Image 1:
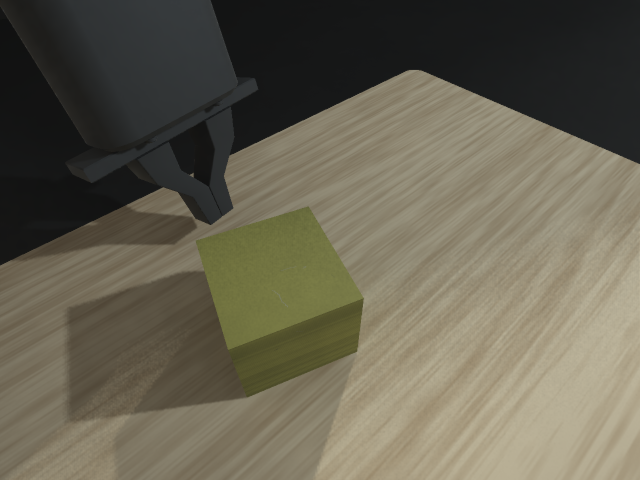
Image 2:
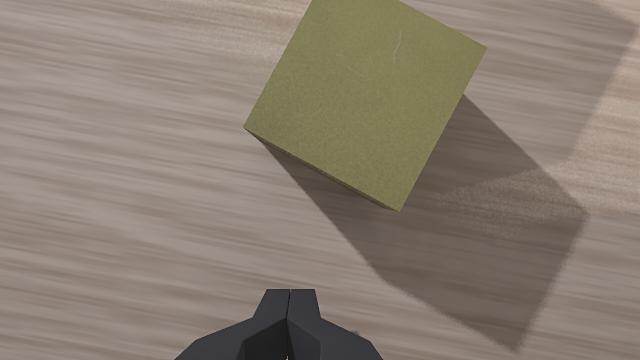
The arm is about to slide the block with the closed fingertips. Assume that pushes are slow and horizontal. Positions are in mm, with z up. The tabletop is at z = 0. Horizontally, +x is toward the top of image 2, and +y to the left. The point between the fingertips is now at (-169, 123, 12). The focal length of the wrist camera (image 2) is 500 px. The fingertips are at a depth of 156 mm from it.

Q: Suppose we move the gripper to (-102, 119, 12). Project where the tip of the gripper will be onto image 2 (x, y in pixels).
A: (303, 93)

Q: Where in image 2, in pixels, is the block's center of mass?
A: (359, 101)

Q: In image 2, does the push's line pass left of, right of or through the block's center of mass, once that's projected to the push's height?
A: Left of it

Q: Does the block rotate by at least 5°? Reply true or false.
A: true

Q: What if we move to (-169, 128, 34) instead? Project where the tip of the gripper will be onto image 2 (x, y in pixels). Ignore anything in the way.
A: (268, 328)
